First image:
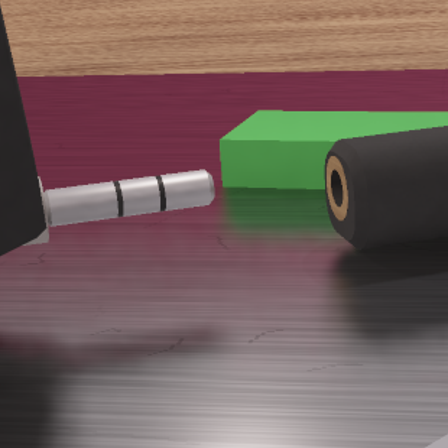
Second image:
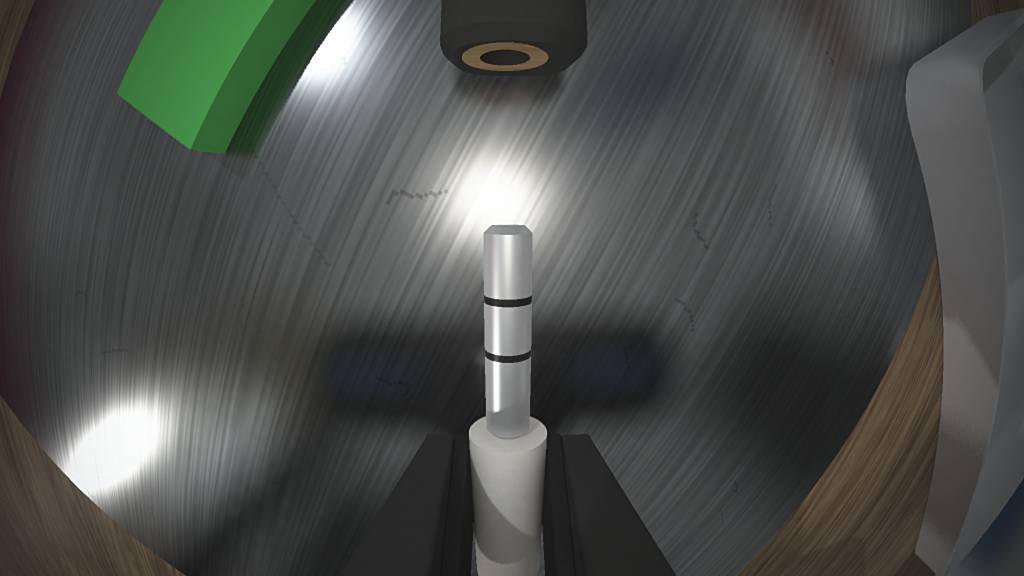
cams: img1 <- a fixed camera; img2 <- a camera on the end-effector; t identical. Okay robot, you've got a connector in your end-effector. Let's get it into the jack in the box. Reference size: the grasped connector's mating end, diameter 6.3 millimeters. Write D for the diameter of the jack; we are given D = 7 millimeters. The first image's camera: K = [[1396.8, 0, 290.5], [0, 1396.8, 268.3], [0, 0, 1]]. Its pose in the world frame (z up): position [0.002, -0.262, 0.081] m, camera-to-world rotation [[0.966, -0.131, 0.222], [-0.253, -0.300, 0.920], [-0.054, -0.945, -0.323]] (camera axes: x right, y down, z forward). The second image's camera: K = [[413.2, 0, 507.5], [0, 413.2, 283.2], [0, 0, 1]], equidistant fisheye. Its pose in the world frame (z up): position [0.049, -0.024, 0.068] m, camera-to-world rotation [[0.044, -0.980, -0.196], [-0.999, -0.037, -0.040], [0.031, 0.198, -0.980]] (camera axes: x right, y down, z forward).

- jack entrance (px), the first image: (337, 188)
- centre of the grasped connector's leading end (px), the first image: (211, 186)
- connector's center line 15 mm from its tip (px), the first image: (128, 197)
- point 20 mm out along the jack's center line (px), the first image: (231, 202)
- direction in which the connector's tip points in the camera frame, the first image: [0.95, -0.14, 0.26]
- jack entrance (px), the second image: (505, 57)
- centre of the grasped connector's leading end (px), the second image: (507, 225)
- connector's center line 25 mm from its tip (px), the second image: (507, 402)
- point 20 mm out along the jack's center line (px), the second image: (505, 197)
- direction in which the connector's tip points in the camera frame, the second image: [0.00, -0.98, -0.20]
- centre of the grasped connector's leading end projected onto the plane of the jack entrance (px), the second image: (507, 49)
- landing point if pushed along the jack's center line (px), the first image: (336, 169)
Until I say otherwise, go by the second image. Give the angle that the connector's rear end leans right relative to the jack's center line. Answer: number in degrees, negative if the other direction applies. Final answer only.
0.0
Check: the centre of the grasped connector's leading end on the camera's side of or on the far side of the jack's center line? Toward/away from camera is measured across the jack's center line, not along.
camera's side
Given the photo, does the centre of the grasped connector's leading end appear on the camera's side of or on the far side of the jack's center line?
camera's side
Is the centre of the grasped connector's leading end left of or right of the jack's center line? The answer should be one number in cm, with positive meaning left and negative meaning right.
0.0
